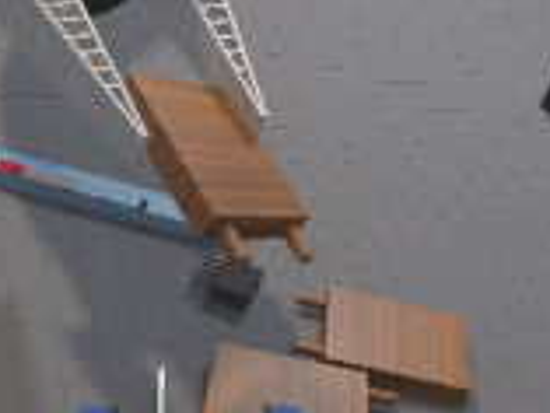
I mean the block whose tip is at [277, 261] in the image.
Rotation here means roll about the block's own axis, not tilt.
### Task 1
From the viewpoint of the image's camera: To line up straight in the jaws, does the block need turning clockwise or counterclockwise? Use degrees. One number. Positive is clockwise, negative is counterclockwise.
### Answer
-19
